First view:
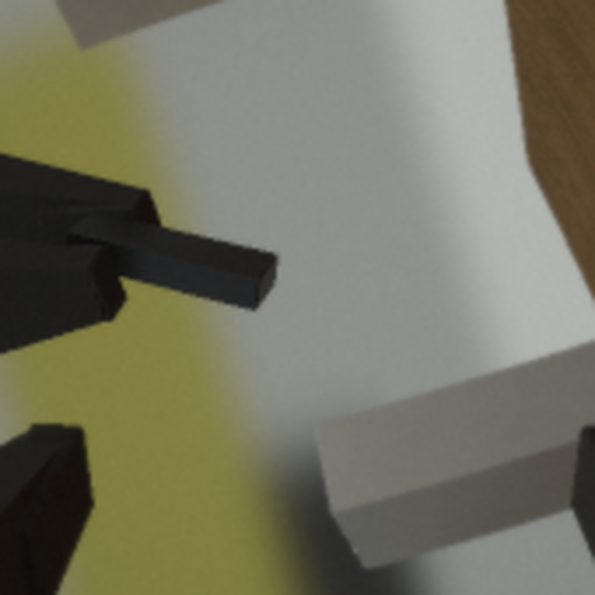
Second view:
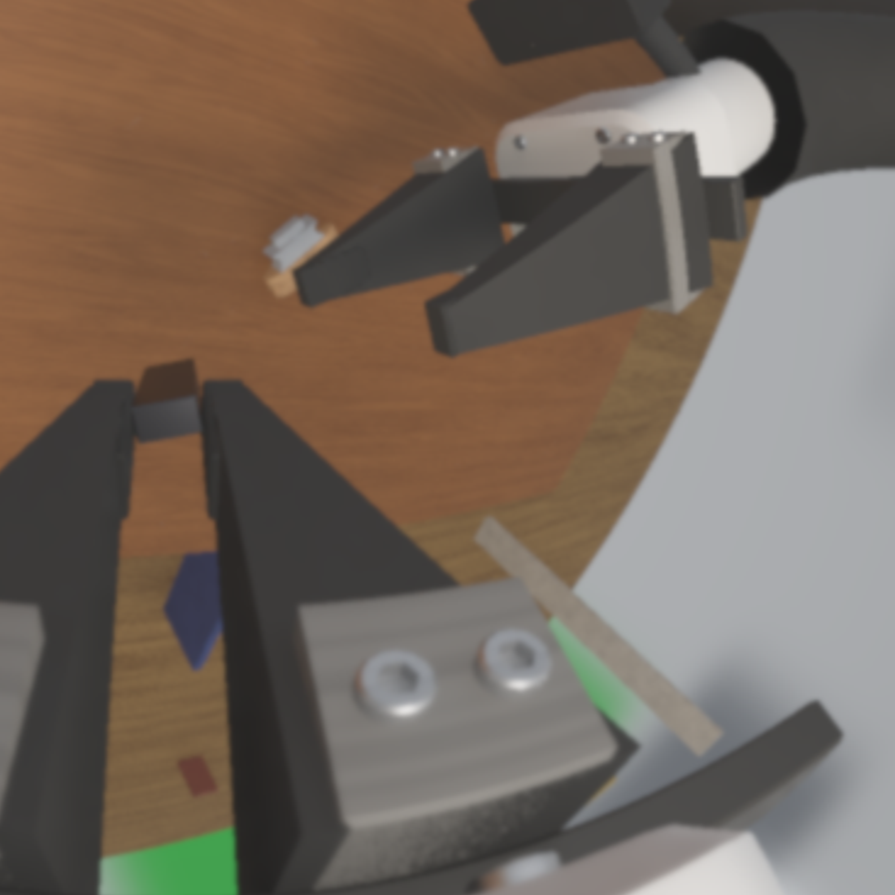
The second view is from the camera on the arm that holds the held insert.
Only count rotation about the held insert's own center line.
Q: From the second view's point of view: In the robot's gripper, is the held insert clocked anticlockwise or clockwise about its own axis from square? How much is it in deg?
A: 11.9° anticlockwise
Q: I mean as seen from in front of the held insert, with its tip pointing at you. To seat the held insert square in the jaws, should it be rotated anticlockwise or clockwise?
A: Anticlockwise
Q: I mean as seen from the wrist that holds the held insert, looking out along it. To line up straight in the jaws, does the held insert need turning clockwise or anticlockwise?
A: Clockwise
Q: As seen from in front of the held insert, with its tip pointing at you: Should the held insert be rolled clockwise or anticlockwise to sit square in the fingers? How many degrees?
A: 11.9° anticlockwise
